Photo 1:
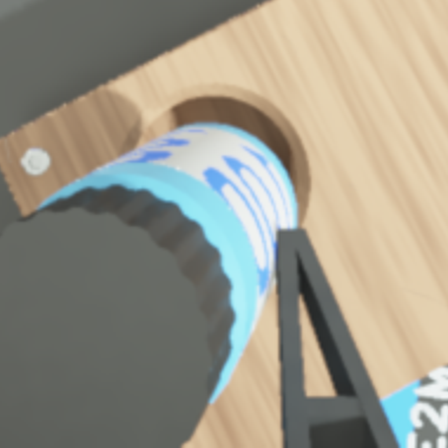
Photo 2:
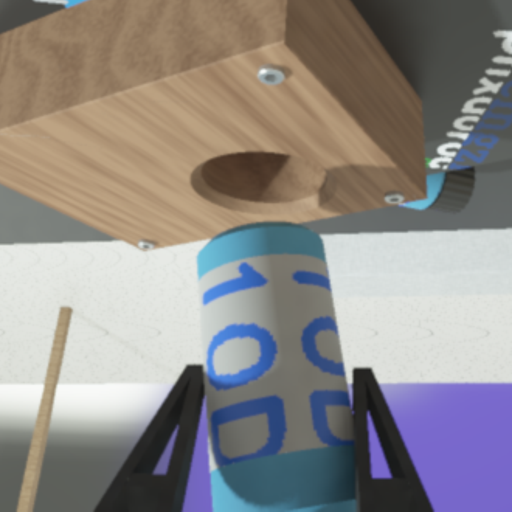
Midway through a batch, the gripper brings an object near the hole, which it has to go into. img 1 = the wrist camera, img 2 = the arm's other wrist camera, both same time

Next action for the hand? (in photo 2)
Swing the object's back end 10° left, pivoting on its leading end. Shift the object 1.7 mm away from the camera. Then push it straight in.

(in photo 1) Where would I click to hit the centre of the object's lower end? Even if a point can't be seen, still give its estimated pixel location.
[210, 210]

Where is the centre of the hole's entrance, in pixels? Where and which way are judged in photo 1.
[213, 182]

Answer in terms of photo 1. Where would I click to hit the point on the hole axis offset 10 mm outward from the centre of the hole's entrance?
[212, 194]

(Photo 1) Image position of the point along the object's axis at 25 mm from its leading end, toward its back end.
[170, 252]

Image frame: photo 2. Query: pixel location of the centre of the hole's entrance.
[264, 186]

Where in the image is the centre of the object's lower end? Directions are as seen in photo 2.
[259, 242]

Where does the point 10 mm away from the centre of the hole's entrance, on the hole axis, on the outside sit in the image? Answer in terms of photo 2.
[260, 231]

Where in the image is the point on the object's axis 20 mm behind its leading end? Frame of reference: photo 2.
[272, 347]

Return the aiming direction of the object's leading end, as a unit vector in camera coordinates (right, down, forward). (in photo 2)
[-0.16, -0.86, 0.49]

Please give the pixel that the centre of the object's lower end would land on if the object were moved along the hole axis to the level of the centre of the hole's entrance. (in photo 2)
[263, 182]

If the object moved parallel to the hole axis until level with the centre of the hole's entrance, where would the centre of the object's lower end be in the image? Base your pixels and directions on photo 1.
[212, 194]

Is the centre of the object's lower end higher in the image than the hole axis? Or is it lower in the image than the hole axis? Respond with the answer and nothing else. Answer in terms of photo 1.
lower

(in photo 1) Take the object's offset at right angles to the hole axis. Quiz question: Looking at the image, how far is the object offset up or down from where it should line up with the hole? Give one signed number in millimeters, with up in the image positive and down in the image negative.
-1.7 mm
